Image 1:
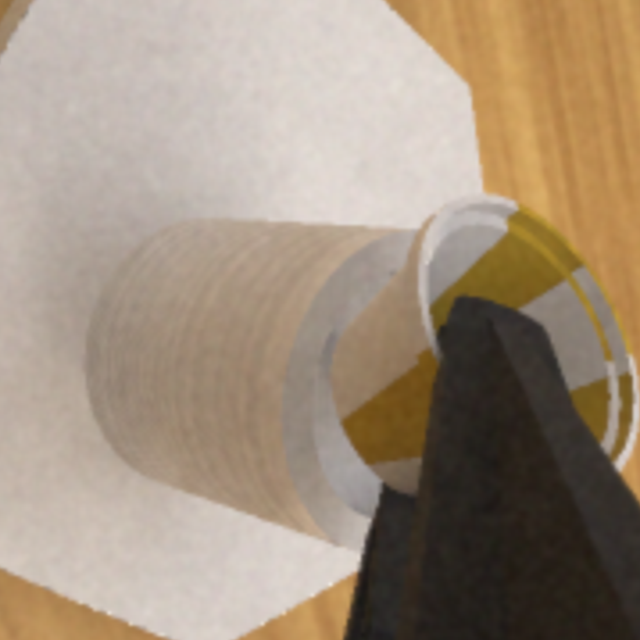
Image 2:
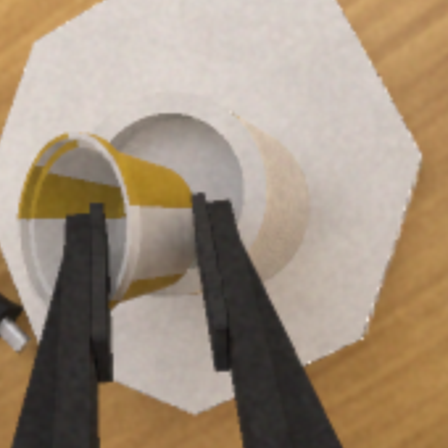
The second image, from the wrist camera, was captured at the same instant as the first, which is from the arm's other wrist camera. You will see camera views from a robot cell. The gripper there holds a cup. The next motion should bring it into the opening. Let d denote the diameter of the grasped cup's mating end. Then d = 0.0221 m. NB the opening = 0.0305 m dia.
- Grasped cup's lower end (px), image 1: (410, 404)
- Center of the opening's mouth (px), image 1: (412, 395)
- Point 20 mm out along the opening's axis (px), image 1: (543, 422)
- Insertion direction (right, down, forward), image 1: [-0.72, -0.17, 0.68]
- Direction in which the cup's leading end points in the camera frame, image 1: [-0.69, 0.32, 0.65]
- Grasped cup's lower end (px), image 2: (156, 227)
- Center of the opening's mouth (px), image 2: (165, 193)
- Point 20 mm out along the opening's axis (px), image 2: (125, 183)
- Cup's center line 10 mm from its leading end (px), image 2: (112, 227)
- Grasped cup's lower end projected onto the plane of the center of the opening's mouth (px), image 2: (168, 229)
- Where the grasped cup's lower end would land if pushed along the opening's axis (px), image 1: (369, 396)

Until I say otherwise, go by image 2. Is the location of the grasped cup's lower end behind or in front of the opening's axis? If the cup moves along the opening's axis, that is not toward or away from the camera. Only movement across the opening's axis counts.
In front

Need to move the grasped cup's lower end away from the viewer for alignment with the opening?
Yes

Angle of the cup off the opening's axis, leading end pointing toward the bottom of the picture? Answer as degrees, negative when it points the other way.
-7

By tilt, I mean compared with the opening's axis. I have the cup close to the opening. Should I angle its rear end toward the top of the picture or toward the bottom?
Top

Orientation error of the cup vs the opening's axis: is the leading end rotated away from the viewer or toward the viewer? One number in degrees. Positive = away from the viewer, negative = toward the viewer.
-28

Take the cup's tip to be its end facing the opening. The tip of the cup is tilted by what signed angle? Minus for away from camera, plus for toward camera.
+28°

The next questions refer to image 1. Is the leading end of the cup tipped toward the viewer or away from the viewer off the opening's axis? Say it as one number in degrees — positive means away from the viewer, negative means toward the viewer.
4

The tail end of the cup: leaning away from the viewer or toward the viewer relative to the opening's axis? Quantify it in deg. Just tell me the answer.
Toward, 4°
